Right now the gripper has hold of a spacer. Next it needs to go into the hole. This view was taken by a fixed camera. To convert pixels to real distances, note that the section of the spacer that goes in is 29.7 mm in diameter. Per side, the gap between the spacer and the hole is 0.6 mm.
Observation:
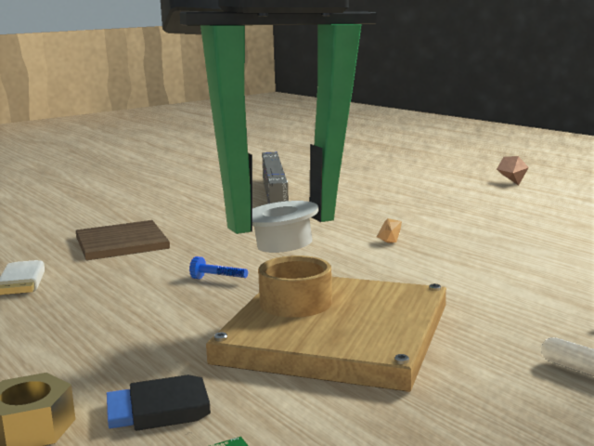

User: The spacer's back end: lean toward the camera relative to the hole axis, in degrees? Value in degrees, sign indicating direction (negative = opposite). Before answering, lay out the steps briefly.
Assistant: If it were straight, the spacer would be seen about 72° from end-on
It's seen about 73° from end-on
Its back end leans 73 - 72 = 1° away from the camera, so its lower end points toward the camera
Answer: -1
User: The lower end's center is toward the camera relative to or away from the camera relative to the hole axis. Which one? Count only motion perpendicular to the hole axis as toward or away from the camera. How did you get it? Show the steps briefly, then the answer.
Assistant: Lower end at [284, 243], hole at [294, 267]
Gap along the axis ≈ 12.5 mm
Pushed straight in, it lands at [285, 265]
Its miss has a component of 2.0 px away from the camera
Scale that way ≈ 0.63 px/mm
Offset = 2.0 / 0.63 = 3.2 mm
Answer: away
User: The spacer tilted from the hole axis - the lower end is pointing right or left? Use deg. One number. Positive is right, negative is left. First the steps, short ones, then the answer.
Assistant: Lower end at [284, 243]
10 mm back along its center line: [282, 225]
If it were straight, that would be at [284, 225]
The difference has a component of 1.9 px left
At about 1.88 px/mm, that's 1.9 / 1.88 = 1.0 mm
Its back end leans asin(1.0 / 10) = 6° that way, so its lower end points right
Answer: 6
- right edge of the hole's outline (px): [323, 266]
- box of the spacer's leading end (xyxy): [257, 234, 312, 252]
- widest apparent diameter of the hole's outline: 57 px
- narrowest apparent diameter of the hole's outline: 19 px
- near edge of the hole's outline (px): [295, 277]
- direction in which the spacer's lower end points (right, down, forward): [0.13, 0.95, 0.27]
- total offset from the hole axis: 5.8 mm
